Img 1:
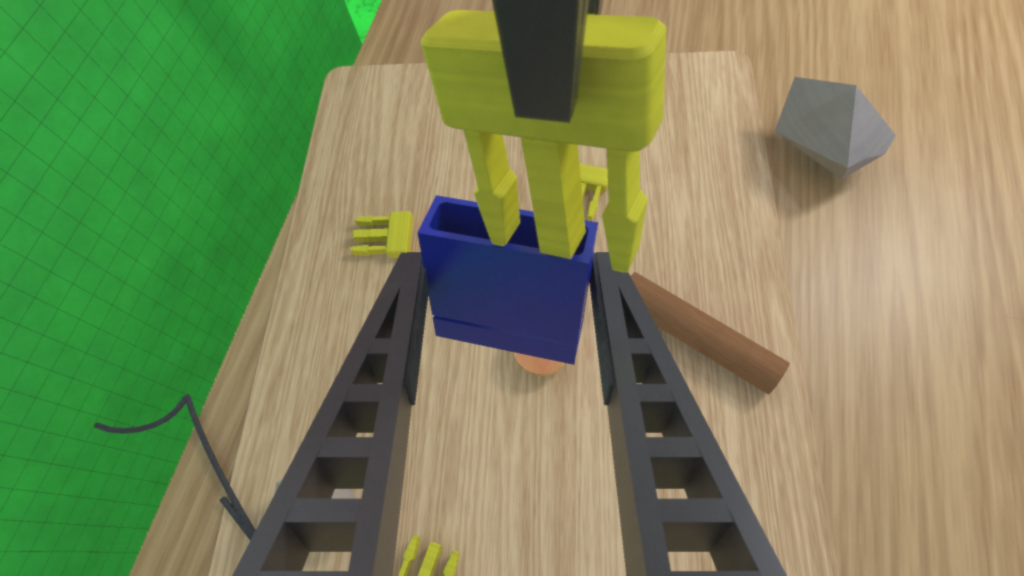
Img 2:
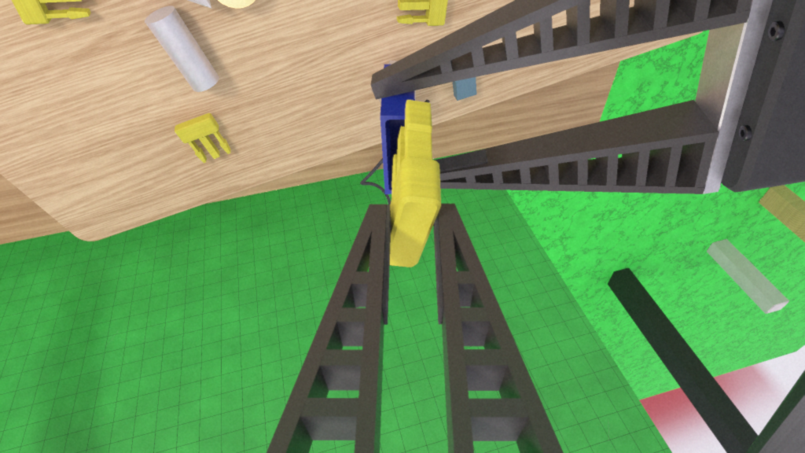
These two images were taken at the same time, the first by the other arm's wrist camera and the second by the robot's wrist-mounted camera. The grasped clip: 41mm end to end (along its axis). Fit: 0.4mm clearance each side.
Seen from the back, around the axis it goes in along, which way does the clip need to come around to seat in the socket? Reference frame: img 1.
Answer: Counterclockwise
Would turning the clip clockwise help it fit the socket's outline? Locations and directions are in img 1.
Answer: No.
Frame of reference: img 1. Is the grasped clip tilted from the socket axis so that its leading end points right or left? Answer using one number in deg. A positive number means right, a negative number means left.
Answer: 9
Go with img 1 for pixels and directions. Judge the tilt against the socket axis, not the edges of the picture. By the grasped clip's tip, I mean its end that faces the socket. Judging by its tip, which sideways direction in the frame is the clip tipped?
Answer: Right
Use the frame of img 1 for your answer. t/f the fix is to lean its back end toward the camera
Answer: true
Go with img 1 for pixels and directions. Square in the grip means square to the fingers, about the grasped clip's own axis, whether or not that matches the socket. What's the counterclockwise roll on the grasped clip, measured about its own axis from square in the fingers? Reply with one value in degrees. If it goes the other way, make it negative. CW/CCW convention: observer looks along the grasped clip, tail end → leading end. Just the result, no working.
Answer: -11
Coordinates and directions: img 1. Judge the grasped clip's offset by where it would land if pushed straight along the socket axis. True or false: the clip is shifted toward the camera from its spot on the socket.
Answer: True
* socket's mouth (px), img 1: x=508, y=227
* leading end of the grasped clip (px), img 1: x=563, y=244
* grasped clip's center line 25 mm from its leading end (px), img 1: x=548, y=128
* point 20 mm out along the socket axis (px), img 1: x=507, y=143
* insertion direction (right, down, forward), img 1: [0.01, 0.64, 0.77]
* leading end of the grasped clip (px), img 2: x=410, y=133
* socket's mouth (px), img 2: x=398, y=157
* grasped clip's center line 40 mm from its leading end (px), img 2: x=409, y=234
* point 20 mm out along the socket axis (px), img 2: x=398, y=196
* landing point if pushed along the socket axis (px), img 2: x=410, y=129
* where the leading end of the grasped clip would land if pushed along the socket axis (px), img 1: x=562, y=252
